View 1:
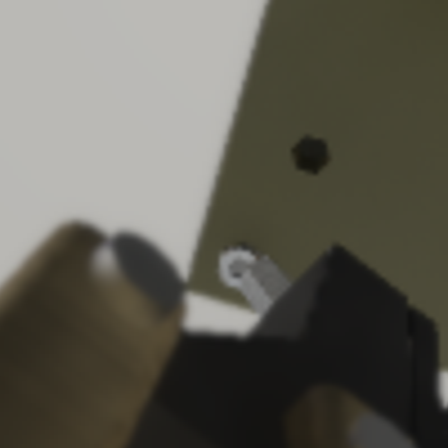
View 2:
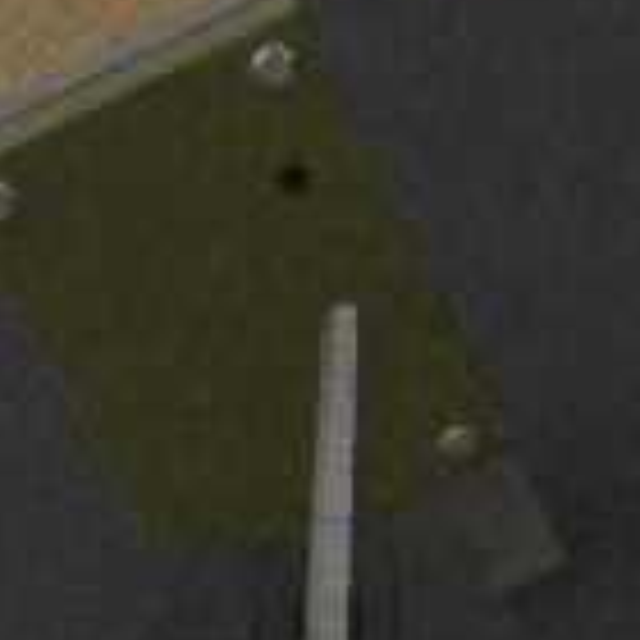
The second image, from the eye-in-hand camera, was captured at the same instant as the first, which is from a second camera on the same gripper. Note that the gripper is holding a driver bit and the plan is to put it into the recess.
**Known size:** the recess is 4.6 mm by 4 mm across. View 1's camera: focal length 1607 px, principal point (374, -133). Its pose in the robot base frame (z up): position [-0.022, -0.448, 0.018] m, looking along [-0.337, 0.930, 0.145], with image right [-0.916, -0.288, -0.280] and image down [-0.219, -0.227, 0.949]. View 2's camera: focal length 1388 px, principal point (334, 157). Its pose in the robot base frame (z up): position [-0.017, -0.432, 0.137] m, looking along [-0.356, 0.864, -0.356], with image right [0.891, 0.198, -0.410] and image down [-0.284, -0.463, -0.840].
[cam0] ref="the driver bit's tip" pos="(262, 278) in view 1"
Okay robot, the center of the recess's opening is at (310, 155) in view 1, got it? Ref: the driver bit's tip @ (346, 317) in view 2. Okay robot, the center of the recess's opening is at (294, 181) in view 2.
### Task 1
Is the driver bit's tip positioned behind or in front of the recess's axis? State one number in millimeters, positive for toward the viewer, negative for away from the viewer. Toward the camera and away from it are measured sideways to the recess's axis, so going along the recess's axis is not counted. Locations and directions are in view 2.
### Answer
-0.6

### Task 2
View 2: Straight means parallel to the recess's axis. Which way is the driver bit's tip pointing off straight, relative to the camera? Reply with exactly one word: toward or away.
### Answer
toward

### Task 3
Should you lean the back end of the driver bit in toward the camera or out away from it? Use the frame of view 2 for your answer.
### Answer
toward

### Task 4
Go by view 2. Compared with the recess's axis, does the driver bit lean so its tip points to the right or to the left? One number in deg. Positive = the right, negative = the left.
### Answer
15

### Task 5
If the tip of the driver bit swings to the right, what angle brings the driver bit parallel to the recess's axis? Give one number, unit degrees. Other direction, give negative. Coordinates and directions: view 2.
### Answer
-15
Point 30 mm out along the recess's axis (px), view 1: (275, 255)
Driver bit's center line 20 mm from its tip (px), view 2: (339, 479)
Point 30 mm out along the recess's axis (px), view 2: (329, 282)
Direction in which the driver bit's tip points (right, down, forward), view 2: [0.04, -0.60, 0.80]
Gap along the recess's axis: 37.3 mm
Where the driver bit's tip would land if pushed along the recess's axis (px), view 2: (299, 184)
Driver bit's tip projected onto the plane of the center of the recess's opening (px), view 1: (309, 148)

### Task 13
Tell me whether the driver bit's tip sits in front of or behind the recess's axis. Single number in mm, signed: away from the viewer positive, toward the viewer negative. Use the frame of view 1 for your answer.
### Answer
-0.6
